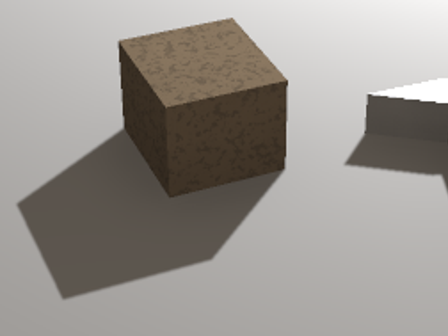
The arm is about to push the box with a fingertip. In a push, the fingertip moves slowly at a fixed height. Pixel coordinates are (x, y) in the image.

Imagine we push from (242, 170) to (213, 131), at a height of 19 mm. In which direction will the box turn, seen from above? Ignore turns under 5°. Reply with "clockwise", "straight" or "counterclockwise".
straight
